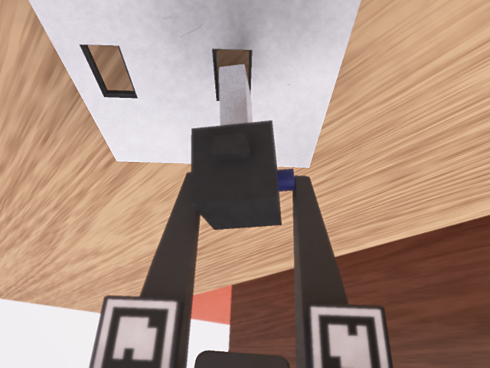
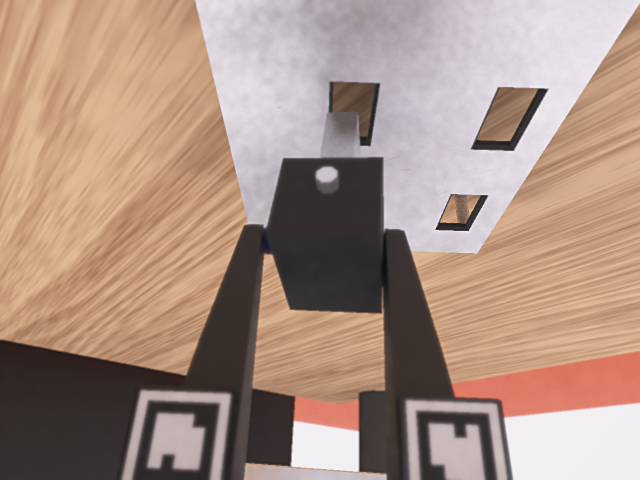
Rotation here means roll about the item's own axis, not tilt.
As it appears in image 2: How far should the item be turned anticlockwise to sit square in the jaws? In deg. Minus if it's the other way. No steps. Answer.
-7
